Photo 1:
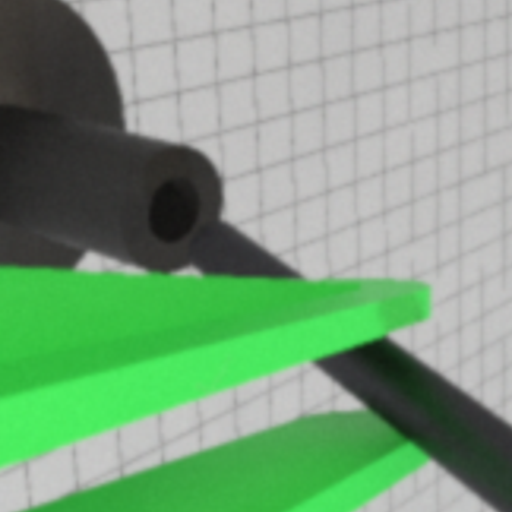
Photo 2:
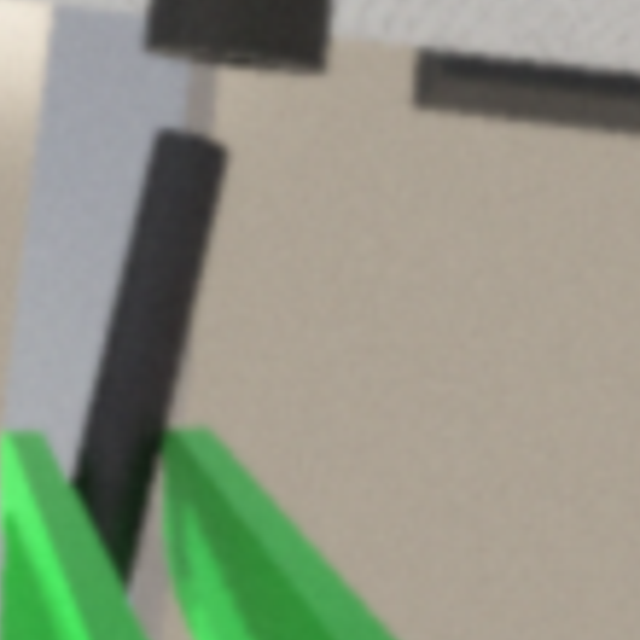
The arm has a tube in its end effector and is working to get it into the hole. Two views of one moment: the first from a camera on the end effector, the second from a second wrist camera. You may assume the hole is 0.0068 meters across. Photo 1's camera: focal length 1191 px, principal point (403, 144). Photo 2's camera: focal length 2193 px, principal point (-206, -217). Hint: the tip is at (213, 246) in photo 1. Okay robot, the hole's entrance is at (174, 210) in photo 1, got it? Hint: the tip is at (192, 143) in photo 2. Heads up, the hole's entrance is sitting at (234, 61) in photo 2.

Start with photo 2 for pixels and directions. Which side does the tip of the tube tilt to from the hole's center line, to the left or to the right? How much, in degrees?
right, 7°
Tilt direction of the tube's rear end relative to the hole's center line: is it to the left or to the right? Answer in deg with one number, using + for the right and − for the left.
-7
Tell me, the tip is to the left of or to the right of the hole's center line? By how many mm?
left, 2 mm
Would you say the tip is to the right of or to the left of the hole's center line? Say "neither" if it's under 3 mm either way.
neither
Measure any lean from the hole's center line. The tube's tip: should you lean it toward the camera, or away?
toward
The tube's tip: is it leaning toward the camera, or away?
away
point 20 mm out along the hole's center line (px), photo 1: (319, 251)
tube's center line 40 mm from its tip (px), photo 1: (480, 449)
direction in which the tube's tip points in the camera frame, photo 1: [-0.61, -0.31, 0.73]
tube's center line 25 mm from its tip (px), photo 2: (110, 488)
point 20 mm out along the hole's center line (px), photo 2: (206, 341)
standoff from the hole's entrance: 6 mm
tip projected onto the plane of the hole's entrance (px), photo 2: (201, 56)
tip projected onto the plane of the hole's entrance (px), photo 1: (171, 233)
